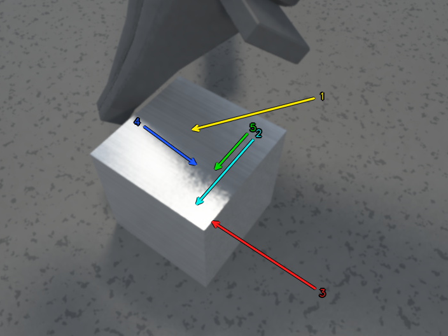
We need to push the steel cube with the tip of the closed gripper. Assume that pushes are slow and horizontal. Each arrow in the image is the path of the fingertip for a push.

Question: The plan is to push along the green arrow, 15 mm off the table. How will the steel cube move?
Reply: It slides along with almost no turn.
